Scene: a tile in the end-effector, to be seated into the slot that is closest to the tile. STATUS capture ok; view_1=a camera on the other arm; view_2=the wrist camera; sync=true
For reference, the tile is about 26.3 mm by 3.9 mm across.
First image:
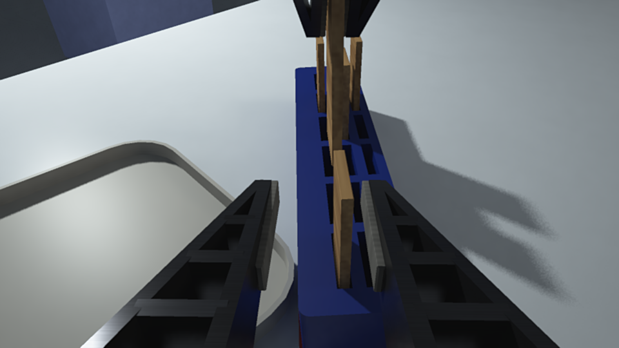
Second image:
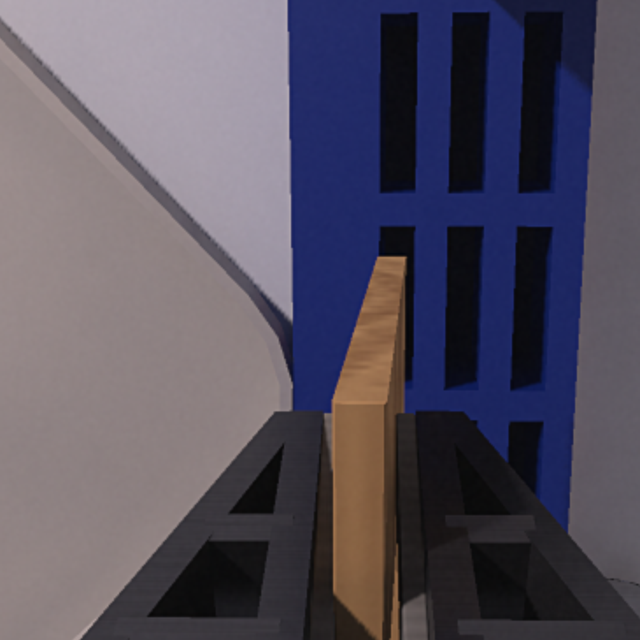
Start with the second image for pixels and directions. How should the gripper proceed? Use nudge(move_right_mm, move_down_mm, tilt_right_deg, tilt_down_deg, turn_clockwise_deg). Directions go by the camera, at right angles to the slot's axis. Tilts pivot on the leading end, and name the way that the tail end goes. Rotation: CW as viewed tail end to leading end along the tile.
nudge(0.0, 0.4, 0, 0, 0)
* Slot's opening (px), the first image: (333, 202)
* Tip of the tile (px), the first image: (333, 147)
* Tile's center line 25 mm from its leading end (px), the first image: (334, 94)
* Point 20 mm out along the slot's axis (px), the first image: (333, 170)
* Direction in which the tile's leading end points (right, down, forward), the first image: [0.04, 0.78, 0.63]
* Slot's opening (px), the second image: (396, 309)
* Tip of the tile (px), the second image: (390, 348)
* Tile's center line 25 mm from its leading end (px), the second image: (384, 393)
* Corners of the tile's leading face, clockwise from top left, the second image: (377, 256), (405, 256), (403, 436), (376, 436)
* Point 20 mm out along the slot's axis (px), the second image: (393, 333)
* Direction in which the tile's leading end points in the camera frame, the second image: [0.08, -0.26, 0.96]
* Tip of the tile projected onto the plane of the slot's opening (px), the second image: (396, 306)
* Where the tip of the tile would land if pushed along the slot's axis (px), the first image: (333, 201)
